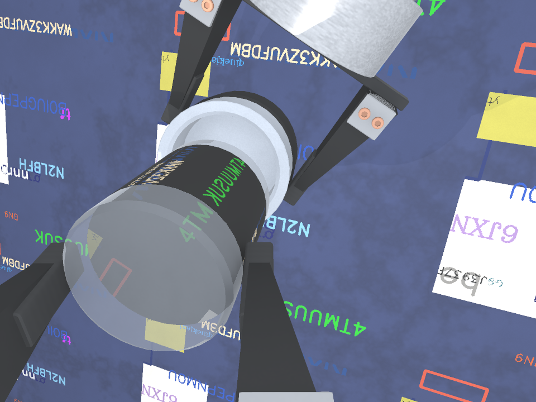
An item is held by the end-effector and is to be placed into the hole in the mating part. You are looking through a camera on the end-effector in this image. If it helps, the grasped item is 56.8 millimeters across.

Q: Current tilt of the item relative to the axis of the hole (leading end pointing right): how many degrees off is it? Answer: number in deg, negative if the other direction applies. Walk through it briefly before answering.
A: Leading end at (213, 194)
50 mm back along its center line: (175, 244)
If it were straight, that would be at (178, 239)
The difference has a component of 3.5 px left
At about 2.58 px/mm, that's 3.5 / 2.58 = 1.4 mm
Its back end leans asin(1.4 / 50) = 2° that way, so its leading end points right
=> +2
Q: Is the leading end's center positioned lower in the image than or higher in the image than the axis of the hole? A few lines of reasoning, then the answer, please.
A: Leading end at (213, 194), hole at (221, 170)
Gap along the axis ≈ 29.3 mm
Pushed straight in, it lands at (227, 177)
Its miss has a component of 6.9 px toward the bottom of the picture
Scale that way ≈ 1.7 px/mm
Offset = 6.9 / 1.7 = 4.1 mm
=> lower
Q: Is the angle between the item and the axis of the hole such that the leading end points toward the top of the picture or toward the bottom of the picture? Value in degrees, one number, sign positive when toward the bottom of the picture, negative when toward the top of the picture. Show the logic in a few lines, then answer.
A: Leading end at (213, 194)
50 mm back along its center line: (175, 244)
If it were straight, that would be at (178, 239)
The difference has a component of 6.2 px toward the bottom of the picture
At about 2.42 px/mm, that's 6.2 / 2.42 = 2.6 mm
Its back end leans asin(2.6 / 50) = 3° that way, so its leading end points toward the top of the picture
=> -3
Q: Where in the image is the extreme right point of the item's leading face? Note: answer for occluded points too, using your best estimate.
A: (265, 197)
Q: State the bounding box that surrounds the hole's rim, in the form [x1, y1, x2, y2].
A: [169, 115, 276, 220]
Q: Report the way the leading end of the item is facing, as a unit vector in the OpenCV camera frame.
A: [0.16, -0.39, 0.91]
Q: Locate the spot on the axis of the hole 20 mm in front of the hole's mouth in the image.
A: (212, 181)
